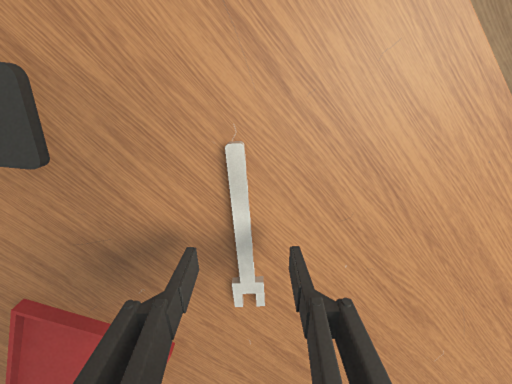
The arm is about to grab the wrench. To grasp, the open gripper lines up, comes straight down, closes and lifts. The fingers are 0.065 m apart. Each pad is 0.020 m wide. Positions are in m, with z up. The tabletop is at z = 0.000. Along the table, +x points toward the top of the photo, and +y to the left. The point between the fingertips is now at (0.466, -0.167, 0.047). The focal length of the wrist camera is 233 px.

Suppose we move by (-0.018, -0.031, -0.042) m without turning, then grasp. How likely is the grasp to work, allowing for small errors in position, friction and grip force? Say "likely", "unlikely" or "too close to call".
unlikely
